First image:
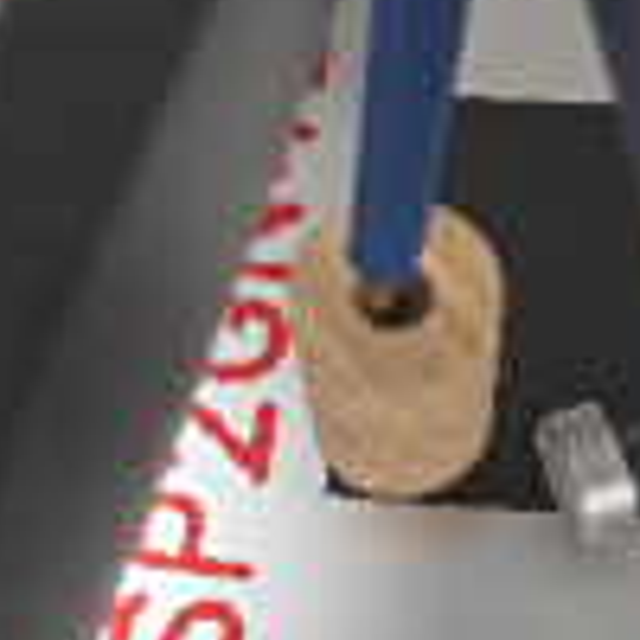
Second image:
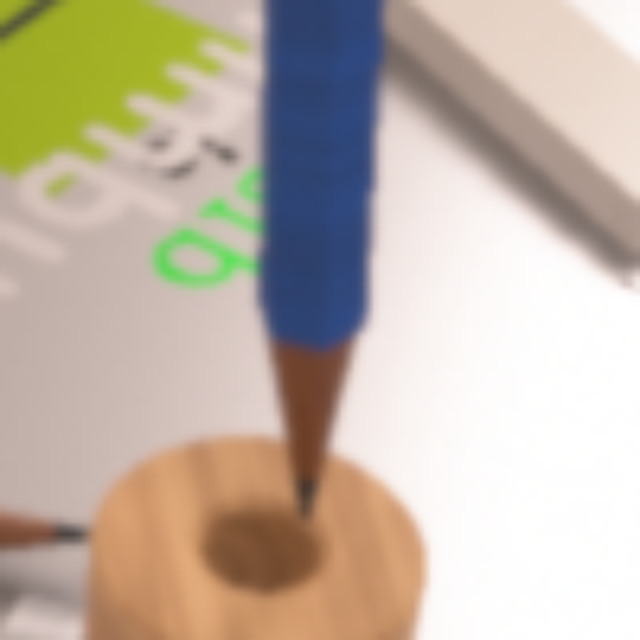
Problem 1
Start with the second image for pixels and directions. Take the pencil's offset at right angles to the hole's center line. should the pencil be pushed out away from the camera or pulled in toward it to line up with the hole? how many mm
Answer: pulled in toward the camera, 1.9 mm
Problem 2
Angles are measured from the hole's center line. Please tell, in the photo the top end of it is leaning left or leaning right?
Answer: left
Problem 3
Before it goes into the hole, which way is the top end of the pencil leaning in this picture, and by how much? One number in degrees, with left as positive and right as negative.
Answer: 4°
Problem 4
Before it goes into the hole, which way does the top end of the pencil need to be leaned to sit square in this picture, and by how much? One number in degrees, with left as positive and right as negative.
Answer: -4°
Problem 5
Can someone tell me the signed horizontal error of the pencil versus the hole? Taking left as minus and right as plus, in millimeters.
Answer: +2.8 mm
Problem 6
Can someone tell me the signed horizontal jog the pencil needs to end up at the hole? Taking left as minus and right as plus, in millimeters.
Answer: -2.8 mm
